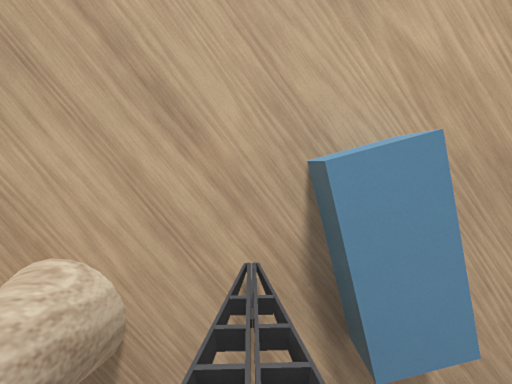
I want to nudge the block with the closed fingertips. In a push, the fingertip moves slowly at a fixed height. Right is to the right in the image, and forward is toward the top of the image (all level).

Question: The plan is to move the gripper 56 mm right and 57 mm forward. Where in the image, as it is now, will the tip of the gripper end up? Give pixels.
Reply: (356, 163)

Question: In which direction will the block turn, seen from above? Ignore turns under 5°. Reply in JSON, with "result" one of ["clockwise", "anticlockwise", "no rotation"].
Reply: {"result": "clockwise"}

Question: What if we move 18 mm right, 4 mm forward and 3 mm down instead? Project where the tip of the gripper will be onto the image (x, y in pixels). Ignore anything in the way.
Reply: (283, 257)
